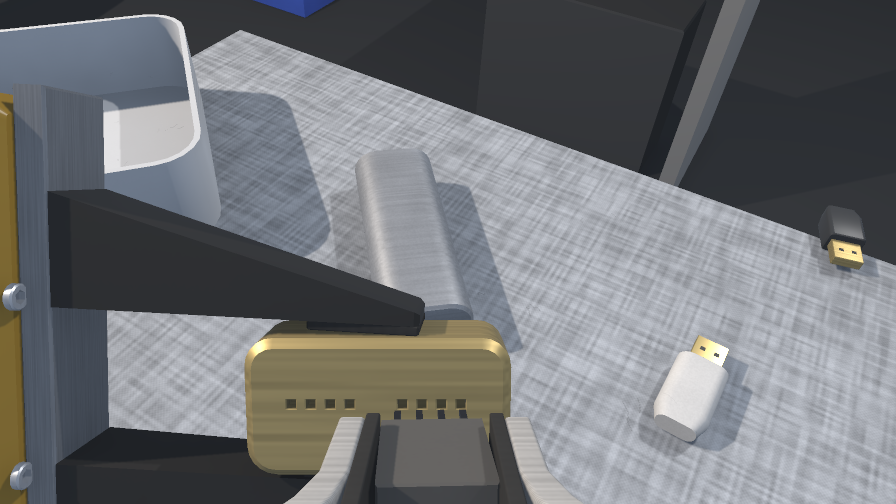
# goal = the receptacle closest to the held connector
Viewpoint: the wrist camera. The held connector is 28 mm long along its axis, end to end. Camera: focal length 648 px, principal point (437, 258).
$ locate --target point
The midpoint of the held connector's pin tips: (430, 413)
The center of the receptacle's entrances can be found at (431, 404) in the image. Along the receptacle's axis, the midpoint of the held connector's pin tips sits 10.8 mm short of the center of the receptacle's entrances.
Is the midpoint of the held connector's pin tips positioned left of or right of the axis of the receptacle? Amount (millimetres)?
0.2 mm left
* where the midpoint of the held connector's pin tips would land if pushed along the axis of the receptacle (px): (430, 390)

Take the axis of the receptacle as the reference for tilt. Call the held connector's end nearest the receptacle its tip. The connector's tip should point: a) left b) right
b

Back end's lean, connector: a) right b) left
a

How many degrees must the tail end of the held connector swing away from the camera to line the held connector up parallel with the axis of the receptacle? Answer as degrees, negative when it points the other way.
-1
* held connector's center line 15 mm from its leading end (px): (433, 454)

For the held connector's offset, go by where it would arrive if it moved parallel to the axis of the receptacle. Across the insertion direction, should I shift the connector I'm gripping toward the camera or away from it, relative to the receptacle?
I should shift it away from the camera.

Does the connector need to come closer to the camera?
No.
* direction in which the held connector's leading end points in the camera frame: [-0.04, -0.15, 0.99]
